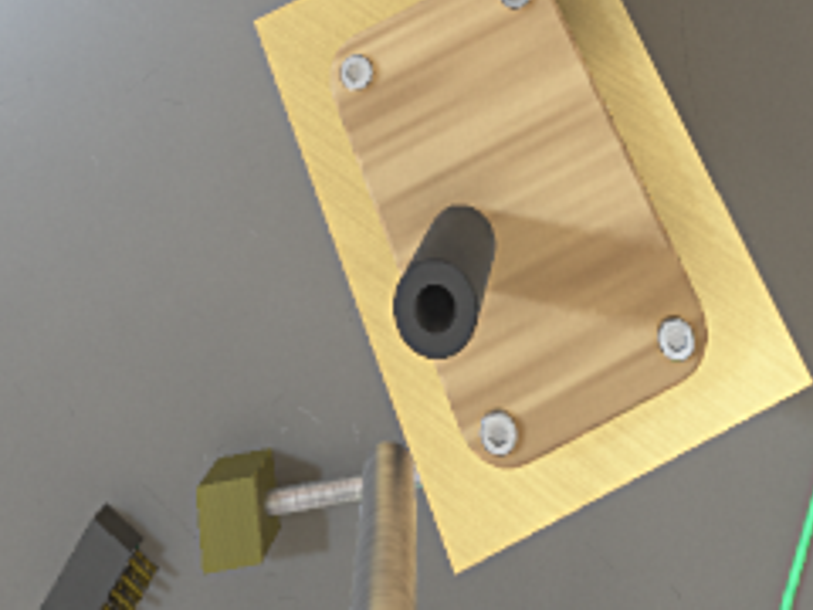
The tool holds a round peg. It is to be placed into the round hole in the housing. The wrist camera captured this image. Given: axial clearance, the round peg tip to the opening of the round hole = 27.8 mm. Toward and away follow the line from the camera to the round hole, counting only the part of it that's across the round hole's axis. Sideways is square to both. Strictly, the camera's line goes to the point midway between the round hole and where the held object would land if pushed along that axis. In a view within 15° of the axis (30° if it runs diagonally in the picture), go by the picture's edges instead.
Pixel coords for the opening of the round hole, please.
(435, 308)

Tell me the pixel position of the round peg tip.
(389, 473)

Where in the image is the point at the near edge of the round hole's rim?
(443, 286)

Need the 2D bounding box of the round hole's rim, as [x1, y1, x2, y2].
[414, 283, 456, 334]

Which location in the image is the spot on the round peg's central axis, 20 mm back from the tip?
(385, 569)

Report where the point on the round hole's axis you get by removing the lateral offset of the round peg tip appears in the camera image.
(402, 389)

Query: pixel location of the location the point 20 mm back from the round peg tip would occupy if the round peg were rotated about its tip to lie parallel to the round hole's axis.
(349, 584)

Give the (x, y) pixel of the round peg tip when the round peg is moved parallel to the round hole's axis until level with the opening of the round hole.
(425, 374)

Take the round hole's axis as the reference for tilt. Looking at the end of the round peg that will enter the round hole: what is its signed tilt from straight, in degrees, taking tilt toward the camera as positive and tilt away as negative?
-6°

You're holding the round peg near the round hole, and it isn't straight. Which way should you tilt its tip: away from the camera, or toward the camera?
toward

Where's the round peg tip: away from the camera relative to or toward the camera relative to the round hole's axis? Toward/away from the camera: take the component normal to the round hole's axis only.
Away

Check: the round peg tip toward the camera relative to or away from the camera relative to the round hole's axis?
Away

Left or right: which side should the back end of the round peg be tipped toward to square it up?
Left
